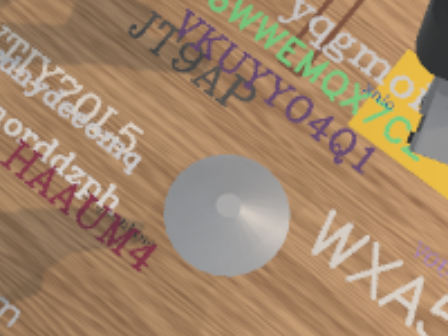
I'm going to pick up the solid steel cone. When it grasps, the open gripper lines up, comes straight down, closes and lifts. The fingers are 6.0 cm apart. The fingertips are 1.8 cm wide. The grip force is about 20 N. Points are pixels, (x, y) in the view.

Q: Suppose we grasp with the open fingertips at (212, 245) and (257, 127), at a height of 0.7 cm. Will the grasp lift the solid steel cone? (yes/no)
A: no
